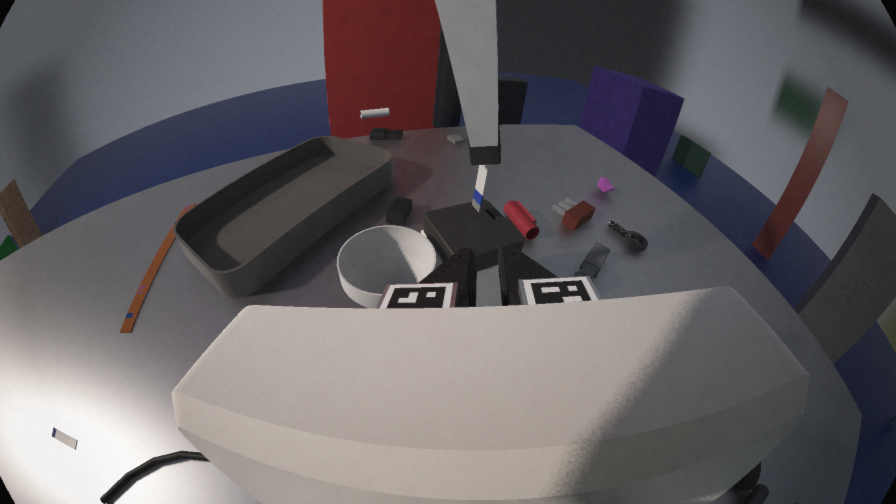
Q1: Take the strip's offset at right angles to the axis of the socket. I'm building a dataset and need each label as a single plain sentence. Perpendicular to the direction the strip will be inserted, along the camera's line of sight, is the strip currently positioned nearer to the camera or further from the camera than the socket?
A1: It is positioned nearer to the camera.
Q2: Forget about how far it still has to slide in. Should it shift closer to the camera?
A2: No
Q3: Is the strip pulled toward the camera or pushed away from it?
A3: pulled
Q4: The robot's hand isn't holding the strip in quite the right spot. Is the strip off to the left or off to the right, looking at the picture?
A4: It's off to the left.
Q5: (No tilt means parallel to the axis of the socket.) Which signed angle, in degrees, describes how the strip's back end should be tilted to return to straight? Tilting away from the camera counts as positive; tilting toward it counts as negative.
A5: -4°
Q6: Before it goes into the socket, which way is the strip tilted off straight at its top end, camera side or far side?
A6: Far side
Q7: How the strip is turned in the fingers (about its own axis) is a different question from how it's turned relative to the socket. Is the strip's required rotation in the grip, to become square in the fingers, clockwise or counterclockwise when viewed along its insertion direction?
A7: Clockwise
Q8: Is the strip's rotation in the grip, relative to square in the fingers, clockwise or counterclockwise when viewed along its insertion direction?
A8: Counterclockwise
